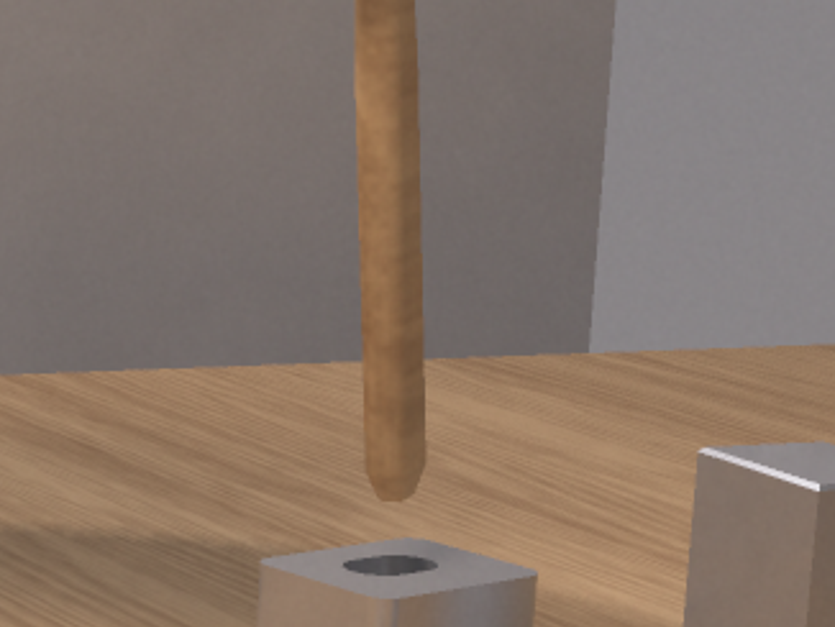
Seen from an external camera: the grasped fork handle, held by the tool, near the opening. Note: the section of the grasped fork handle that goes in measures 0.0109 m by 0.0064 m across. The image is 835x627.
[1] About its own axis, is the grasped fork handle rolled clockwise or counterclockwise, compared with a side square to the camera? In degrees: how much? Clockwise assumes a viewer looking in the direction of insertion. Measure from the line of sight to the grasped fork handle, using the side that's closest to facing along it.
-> Clockwise, 23 deg
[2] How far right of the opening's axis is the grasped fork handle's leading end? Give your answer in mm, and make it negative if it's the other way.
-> 0.2
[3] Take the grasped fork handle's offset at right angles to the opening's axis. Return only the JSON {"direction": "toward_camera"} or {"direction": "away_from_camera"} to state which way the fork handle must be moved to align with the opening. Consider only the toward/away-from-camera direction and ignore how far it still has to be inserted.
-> {"direction": "away_from_camera"}
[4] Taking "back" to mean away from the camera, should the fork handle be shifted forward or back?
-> back
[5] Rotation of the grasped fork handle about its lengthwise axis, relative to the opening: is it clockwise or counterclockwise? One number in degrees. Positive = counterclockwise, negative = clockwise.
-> 24
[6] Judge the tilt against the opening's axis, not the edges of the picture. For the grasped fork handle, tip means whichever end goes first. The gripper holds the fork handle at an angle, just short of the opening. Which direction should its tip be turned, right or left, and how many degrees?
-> Left, 5 degrees
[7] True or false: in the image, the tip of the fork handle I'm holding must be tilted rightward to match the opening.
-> False
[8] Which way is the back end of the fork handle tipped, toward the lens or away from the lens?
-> Toward the lens
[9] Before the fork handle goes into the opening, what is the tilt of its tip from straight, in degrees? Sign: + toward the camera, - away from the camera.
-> -4°
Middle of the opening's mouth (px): (390, 565)
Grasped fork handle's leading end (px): (396, 495)
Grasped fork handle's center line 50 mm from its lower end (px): (387, 124)
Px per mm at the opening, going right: 7.3
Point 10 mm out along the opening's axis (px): (395, 493)
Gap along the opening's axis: 10.5 mm
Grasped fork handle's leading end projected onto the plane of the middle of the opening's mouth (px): (391, 571)
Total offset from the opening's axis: 3.5 mm
